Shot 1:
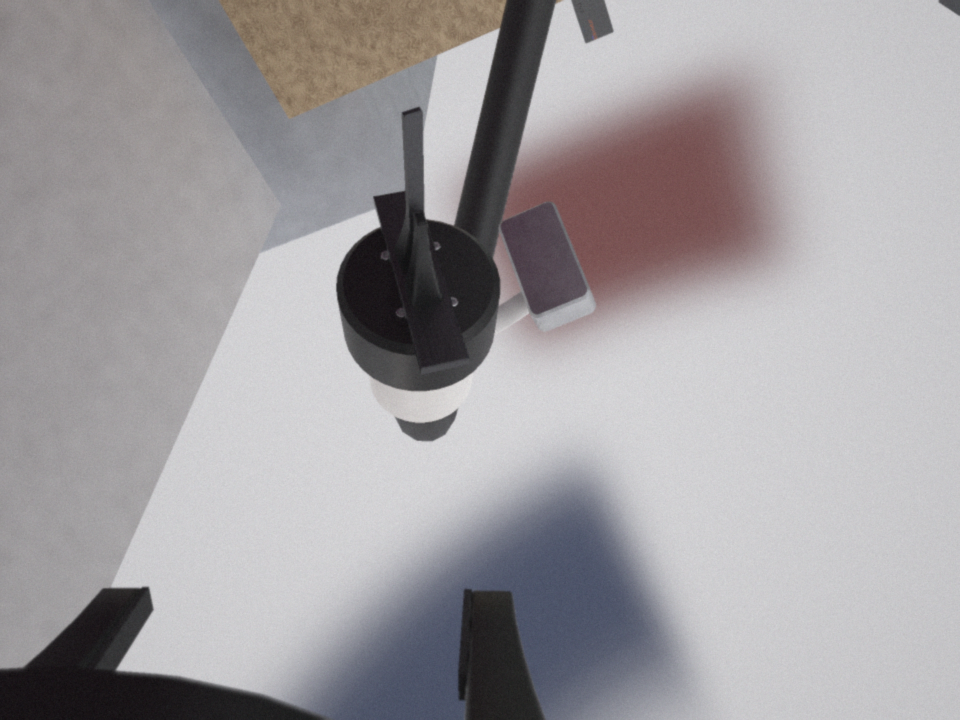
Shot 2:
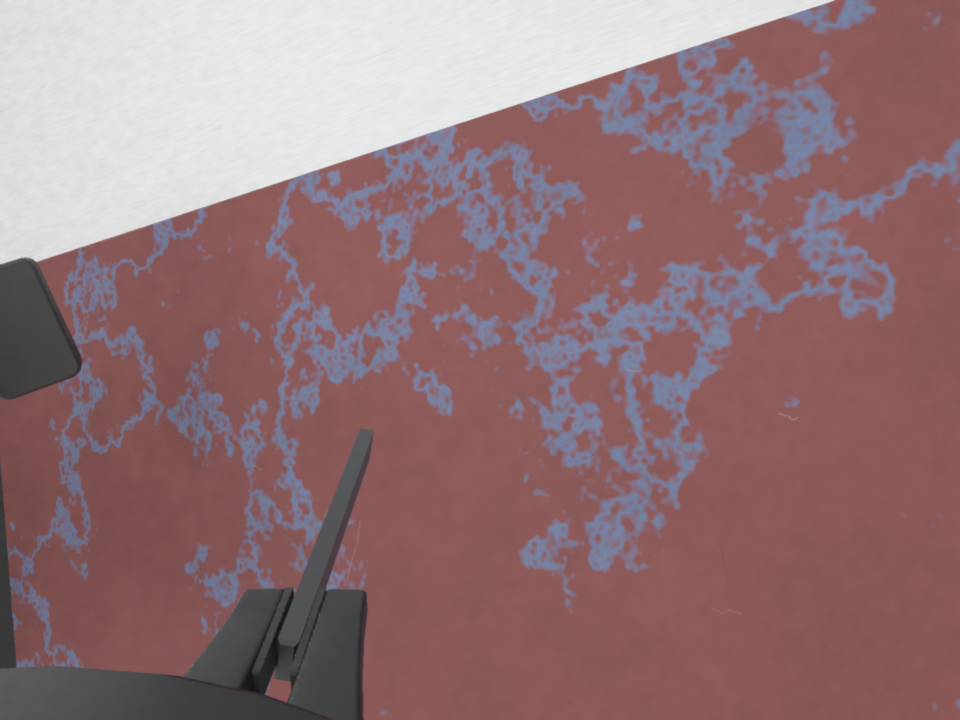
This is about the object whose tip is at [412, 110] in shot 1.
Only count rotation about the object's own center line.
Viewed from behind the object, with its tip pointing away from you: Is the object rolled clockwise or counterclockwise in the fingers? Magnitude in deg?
11.2° clockwise
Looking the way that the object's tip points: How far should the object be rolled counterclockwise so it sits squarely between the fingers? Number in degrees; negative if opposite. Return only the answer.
+11.2
